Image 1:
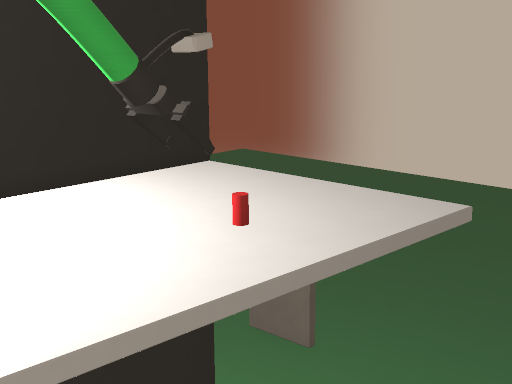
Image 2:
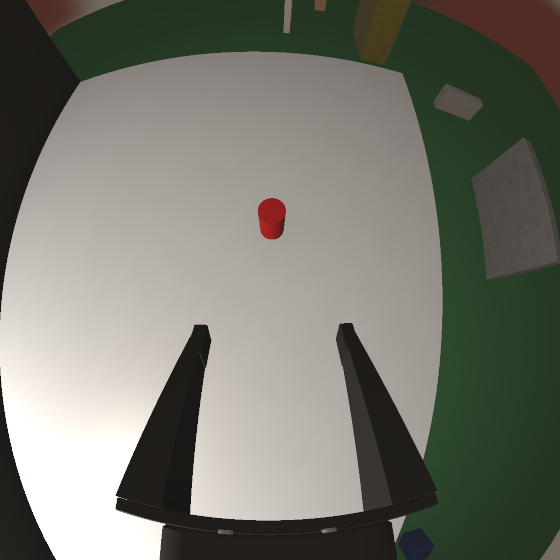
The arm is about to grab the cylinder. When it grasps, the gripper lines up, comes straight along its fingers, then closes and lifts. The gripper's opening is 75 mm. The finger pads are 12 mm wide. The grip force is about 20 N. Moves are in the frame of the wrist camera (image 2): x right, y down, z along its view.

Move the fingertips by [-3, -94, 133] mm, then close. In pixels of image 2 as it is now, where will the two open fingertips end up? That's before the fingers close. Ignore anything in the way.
[240, 222] and [308, 222]

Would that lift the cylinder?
Yes.

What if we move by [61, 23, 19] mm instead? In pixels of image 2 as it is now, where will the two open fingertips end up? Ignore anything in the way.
[309, 361] and [409, 353]

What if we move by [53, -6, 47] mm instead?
[295, 313] and [388, 310]

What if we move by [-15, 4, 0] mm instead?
[186, 338] and [311, 339]

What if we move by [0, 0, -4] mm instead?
[207, 334] and [338, 332]

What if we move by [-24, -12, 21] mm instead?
[183, 308] and [294, 308]

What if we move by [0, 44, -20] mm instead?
[205, 415] and [340, 414]

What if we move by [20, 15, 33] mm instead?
[249, 344] and [353, 341]

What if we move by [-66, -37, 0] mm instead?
[115, 270] and [223, 268]
